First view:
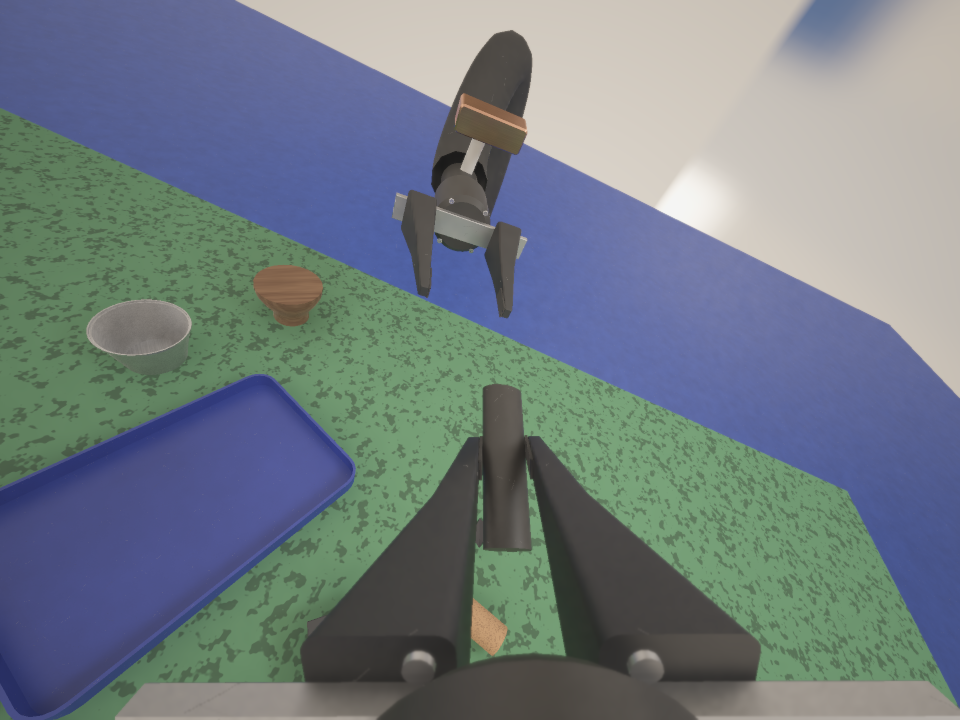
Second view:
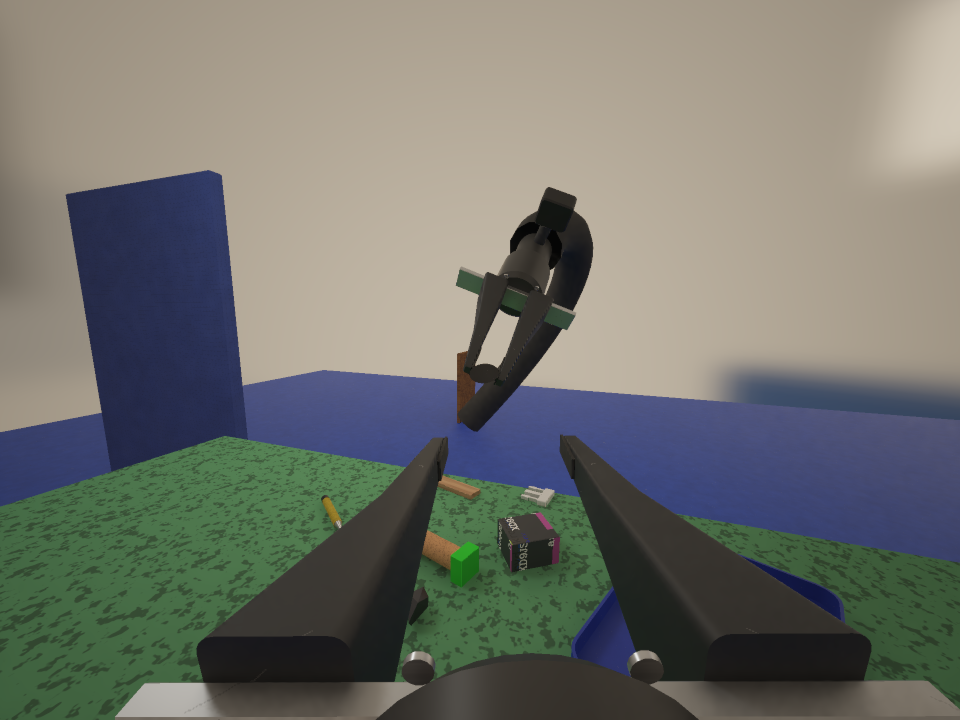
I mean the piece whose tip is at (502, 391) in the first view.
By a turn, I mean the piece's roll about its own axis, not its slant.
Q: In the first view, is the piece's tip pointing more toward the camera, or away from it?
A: away
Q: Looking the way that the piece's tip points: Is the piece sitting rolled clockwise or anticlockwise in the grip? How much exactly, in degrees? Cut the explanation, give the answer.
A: clockwise, 27°
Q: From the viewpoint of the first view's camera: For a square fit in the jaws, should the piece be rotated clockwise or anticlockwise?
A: anticlockwise
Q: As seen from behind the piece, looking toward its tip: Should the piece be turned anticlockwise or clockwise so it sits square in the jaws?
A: anticlockwise
